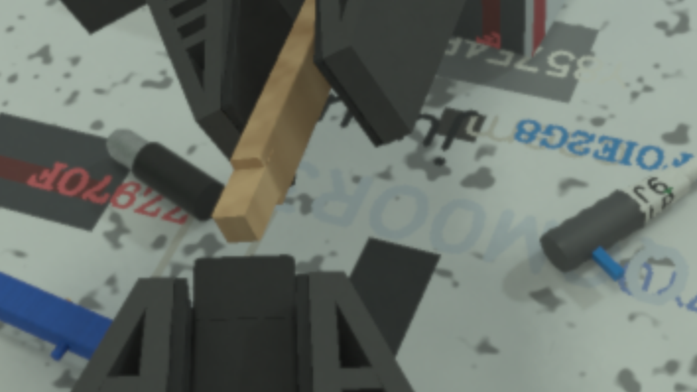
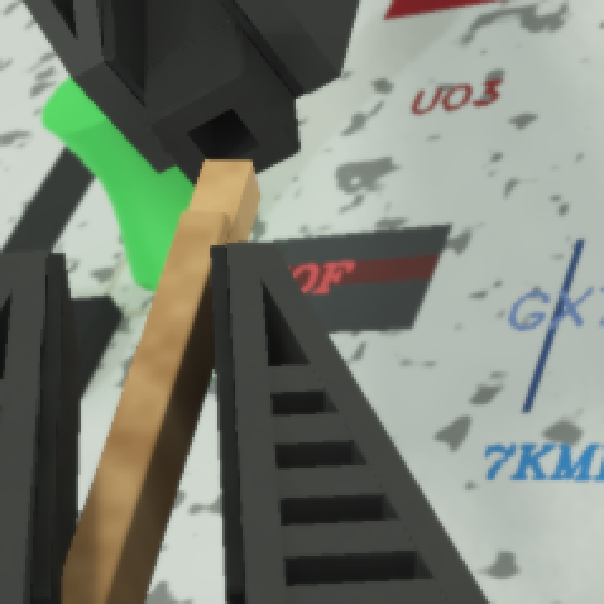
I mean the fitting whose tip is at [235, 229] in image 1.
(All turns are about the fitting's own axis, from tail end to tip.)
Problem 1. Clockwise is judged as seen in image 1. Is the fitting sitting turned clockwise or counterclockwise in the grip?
clockwise
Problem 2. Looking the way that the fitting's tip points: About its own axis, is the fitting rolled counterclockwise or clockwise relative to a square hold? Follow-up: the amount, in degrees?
counterclockwise, 10°
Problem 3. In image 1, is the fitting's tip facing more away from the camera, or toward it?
toward
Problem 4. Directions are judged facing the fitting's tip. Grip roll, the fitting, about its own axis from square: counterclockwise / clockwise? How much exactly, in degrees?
clockwise, 10°
